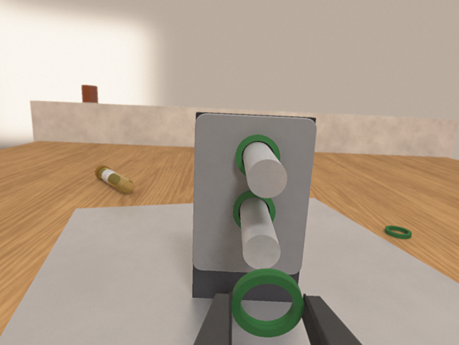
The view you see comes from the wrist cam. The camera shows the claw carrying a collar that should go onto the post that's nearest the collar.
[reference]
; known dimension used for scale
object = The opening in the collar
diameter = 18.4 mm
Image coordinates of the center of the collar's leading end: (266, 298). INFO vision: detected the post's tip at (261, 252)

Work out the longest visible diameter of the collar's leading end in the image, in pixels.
70
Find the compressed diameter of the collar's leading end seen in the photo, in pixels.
60
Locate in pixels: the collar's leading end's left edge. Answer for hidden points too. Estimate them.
(232, 303)
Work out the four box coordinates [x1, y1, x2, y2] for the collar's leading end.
[231, 267, 301, 328]
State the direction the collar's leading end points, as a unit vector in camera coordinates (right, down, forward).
[0.04, -0.25, 0.97]
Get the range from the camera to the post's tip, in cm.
13.6 cm
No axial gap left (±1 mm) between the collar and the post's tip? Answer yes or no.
no
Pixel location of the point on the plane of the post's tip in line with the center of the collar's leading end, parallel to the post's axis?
(260, 264)
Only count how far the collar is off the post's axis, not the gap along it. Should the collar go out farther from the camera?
No
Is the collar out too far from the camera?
Yes
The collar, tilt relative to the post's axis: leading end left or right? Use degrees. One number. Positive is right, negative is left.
2
